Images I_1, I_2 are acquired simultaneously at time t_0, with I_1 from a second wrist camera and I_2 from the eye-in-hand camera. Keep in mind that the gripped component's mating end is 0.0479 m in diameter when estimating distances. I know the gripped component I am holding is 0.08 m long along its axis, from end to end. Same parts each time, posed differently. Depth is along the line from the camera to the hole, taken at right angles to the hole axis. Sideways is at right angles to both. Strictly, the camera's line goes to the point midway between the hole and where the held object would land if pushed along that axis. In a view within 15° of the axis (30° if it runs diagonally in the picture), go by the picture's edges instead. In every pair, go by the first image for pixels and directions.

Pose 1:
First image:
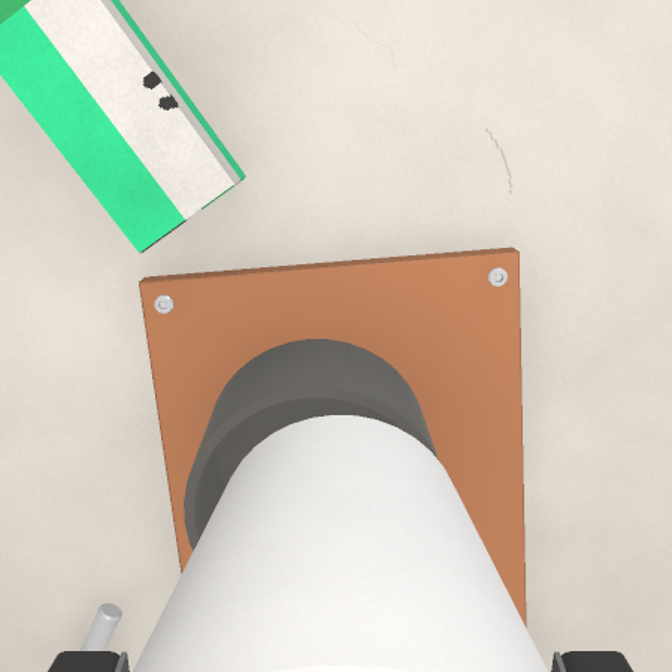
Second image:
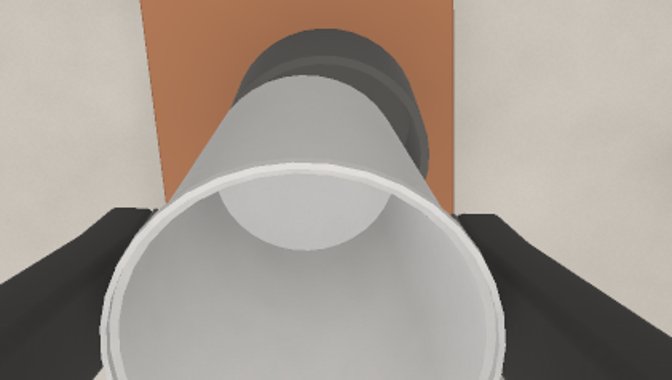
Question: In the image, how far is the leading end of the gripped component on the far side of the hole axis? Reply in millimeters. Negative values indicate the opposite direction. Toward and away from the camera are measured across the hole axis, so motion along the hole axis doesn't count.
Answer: 0.0

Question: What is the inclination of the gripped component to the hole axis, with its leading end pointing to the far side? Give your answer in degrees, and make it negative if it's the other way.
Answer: 0

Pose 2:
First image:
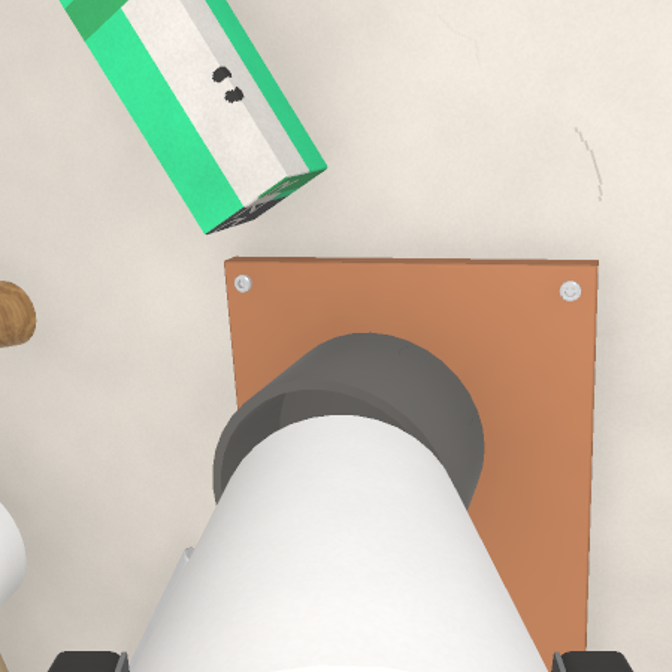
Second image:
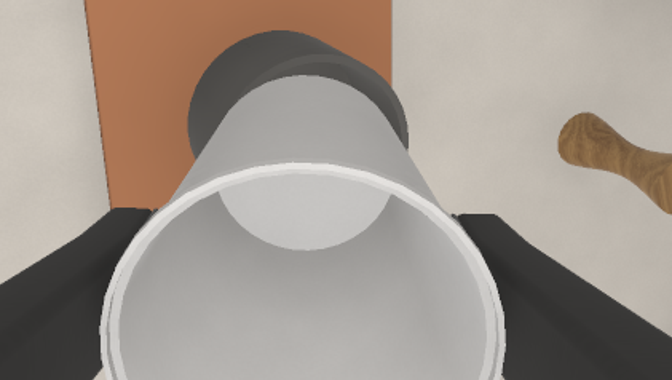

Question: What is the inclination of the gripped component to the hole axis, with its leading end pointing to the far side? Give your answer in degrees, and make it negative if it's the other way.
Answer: 11
